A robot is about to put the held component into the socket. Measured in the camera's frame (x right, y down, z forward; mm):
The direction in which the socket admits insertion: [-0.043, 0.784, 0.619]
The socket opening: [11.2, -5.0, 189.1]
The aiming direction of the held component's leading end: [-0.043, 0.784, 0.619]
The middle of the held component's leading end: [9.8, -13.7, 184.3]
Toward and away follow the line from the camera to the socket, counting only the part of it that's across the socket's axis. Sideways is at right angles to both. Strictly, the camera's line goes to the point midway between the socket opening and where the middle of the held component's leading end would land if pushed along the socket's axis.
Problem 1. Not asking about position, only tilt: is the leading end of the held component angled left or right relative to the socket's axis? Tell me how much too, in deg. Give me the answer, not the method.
0°
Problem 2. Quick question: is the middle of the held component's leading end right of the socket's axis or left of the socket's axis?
Left
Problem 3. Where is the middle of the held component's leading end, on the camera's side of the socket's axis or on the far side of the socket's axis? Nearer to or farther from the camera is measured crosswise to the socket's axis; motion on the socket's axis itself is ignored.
Far side
